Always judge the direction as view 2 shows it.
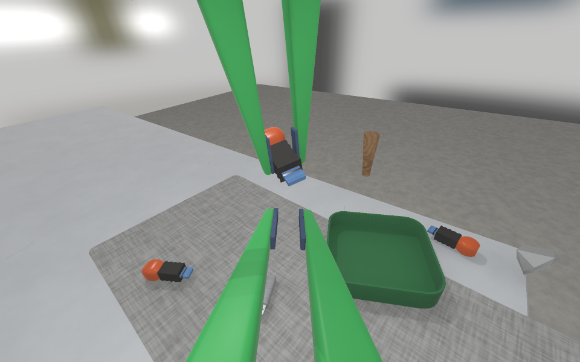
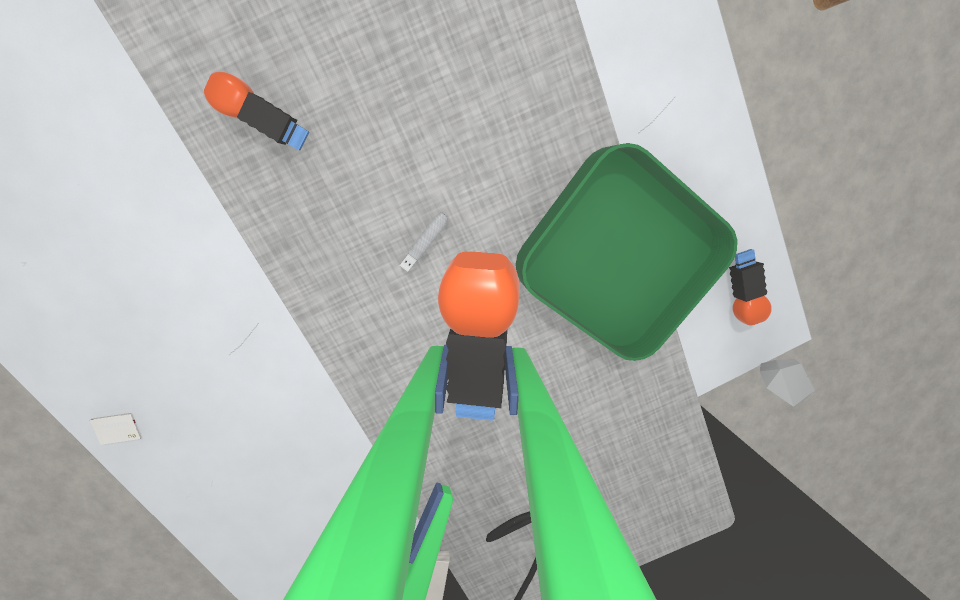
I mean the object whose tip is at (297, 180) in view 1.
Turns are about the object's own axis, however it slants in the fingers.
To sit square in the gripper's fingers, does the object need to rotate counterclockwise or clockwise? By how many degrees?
Counterclockwise, 6 deg

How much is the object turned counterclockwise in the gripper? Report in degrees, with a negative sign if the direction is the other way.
-6

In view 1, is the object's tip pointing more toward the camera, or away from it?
Toward
